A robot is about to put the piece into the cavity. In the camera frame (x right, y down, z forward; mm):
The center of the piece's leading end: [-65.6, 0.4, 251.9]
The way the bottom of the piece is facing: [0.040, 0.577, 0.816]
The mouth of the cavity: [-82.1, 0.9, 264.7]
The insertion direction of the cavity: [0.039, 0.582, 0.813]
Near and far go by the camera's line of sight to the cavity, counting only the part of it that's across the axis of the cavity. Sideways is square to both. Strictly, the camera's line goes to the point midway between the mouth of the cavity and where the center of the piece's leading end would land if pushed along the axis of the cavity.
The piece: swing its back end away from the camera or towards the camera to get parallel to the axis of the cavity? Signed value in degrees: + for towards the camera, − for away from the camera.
0

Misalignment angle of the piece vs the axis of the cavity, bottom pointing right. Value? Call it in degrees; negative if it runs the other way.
0

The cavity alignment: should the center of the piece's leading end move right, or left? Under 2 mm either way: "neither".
Left

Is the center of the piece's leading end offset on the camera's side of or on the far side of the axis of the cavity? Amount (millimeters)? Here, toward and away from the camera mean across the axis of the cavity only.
Camera's side, 14.3 mm
